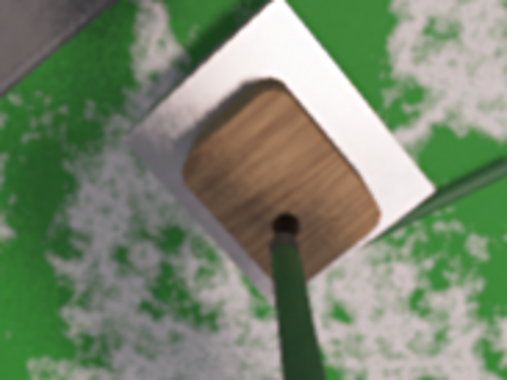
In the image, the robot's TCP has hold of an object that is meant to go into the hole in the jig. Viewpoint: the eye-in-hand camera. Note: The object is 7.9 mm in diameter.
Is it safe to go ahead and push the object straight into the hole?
No. Move the object 1.3 mm right and 1.8 mm closer to the camera. Then guide it straight in.
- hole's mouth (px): (285,226)
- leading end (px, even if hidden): (283,245)
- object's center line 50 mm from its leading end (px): (295,321)
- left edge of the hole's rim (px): (271,228)
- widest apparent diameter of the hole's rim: 30 px
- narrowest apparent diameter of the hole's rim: 28 px
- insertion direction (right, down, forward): [0.05, -0.32, 0.95]
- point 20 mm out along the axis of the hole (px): (289,249)
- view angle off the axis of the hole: 17°
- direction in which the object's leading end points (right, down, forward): [0.03, -0.32, 0.95]

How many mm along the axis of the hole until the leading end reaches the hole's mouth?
Can't tell exactly at this size: about 2 to 25 mm. A closer look would settle it.
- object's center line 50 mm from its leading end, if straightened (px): (292,320)
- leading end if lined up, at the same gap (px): (287,238)
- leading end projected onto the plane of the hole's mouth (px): (282,233)
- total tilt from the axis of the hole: 1°
